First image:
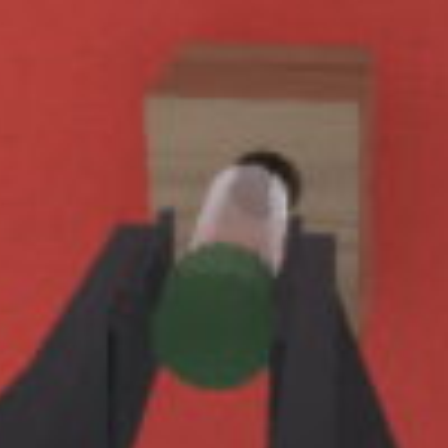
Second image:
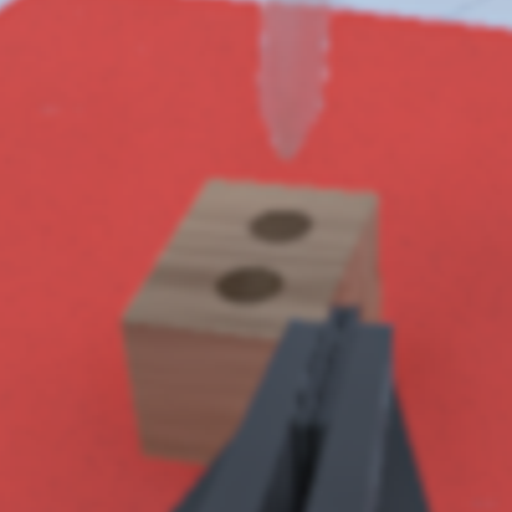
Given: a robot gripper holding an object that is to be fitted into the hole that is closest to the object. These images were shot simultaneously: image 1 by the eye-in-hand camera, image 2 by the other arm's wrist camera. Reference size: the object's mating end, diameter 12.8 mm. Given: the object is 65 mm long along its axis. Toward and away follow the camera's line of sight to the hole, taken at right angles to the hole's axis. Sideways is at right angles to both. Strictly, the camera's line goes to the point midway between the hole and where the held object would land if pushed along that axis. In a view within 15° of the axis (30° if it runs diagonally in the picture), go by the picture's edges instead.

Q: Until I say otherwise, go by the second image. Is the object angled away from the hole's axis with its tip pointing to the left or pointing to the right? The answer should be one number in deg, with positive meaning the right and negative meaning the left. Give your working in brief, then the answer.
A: Tip at (285, 157)
30 mm back along its center line: (296, 15)
If it were straight, that would be at (277, 20)
The difference has a component of 19.2 px to the right
At about 5.16 px/mm, that's 19.2 / 5.16 = 3.7 mm
Its back end leans asin(3.7 / 30) = 7° that way, so its tip points to the left
Answer: -7
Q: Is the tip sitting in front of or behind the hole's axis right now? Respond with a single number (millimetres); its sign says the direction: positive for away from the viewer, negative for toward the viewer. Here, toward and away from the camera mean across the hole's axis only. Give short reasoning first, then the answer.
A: The second image: tip at (285, 157), hole at (280, 225)
The first image: tip at (252, 183), hole at (264, 185)
Let g be the gap along the axis, d the offset away from the second image's camera, and s the offset to the right in the second image
s ≈ 1.9 mm
In the second image it looks 13.8 mm out along the axis: 0.86 g + 0.52 d = 13.8
In the first image it looks 0.4 mm out along the axis: 0.42 g - 0.71 d - 0.57 s = 0.4
Solving: g = 12.7 mm, d = 5.5 mm
Answer: 5.5
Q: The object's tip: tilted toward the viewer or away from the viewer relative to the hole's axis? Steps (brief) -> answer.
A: If it were straight, the object would be seen about 62° from end-on
It's seen about 67° from end-on
Its back end leans 67 - 62 = 5° away from the viewer, so its tip points toward the viewer
Answer: toward
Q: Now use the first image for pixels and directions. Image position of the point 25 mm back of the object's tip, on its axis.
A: (240, 230)
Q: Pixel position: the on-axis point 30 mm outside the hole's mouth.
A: (234, 259)
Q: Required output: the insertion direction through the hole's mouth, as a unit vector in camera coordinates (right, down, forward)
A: [0.09, -0.36, 0.93]
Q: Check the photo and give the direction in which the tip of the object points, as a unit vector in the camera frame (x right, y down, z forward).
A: [0.00, -0.25, 0.97]
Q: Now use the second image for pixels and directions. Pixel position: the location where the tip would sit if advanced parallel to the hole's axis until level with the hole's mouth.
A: (289, 211)
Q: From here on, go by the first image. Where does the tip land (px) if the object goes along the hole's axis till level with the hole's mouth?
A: (264, 155)
